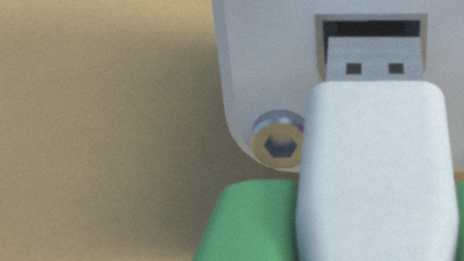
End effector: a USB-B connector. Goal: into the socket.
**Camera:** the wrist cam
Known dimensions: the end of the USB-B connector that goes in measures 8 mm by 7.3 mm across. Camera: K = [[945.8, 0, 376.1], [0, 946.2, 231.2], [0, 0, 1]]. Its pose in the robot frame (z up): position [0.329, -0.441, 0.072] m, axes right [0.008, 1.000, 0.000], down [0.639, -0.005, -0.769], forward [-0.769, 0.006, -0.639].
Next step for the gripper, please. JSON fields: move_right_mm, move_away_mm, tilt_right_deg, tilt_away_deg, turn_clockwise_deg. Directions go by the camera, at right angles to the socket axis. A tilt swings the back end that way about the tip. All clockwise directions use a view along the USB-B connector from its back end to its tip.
{"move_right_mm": -0.3, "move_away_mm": -0.2, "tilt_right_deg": 0, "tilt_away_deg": 0, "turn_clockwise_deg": 0}
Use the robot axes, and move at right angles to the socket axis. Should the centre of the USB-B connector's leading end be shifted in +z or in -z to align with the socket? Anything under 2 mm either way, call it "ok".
ok
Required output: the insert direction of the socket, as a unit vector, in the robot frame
[-1.00, 0.00, 0.00]
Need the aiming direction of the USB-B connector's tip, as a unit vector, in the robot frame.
[-1.00, 0.00, 0.00]
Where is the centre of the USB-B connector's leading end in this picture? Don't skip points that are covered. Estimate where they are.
[374, 72]
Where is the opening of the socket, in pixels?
[371, 60]
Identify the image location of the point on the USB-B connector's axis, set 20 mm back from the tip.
[376, 210]
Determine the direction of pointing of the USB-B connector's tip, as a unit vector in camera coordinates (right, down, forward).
[-0.01, -0.64, 0.77]
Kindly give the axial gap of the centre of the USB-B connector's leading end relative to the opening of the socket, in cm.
0.2 cm
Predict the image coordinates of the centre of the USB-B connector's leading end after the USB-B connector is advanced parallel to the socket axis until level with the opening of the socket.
[374, 62]
